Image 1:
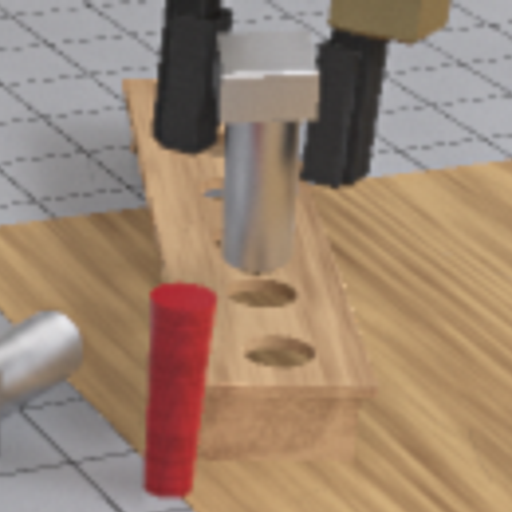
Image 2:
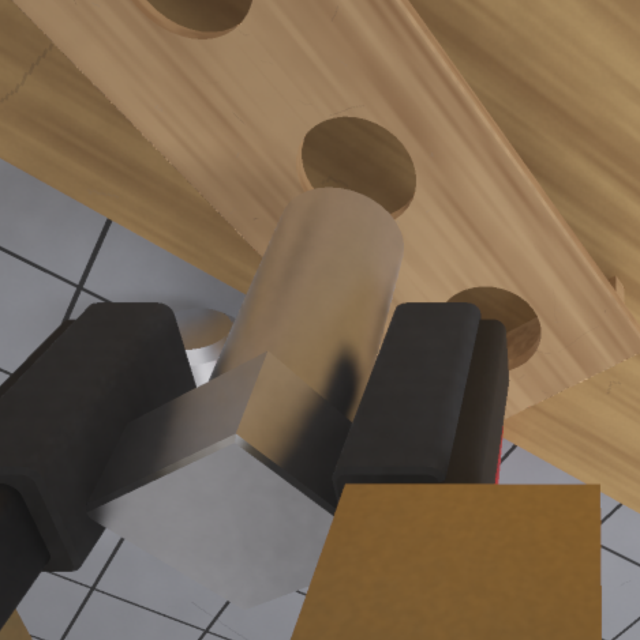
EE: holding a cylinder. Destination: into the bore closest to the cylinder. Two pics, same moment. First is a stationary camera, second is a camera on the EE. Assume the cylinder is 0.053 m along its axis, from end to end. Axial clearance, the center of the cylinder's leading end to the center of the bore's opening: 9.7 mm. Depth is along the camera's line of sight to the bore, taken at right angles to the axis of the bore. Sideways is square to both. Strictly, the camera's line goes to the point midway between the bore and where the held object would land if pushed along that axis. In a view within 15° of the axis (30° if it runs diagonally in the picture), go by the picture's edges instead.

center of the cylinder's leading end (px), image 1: (256, 260)
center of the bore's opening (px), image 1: (261, 293)
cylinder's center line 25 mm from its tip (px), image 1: (260, 164)
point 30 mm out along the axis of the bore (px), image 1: (273, 174)
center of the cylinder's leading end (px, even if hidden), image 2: (345, 231)
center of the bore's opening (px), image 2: (356, 174)
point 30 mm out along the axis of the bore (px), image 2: (304, 280)
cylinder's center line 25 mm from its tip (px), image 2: (304, 350)
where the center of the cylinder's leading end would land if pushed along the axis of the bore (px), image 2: (359, 200)
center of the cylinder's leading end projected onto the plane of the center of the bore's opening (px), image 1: (252, 298)

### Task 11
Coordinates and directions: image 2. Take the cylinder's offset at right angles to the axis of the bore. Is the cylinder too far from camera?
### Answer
Yes

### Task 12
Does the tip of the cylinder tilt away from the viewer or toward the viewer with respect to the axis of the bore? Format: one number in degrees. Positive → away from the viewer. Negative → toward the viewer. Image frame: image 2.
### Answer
-6

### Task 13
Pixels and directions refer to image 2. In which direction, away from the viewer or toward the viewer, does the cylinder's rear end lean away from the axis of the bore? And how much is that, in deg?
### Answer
away, 6°

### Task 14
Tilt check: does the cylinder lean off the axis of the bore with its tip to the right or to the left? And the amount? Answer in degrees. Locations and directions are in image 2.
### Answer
left, 3°

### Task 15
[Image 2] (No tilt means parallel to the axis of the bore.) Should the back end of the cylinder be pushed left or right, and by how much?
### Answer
Left, 3°

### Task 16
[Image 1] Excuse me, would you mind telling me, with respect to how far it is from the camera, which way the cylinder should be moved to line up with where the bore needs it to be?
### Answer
Farther from the camera

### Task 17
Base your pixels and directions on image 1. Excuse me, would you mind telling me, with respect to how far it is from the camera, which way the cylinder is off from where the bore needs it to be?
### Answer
Too near the camera
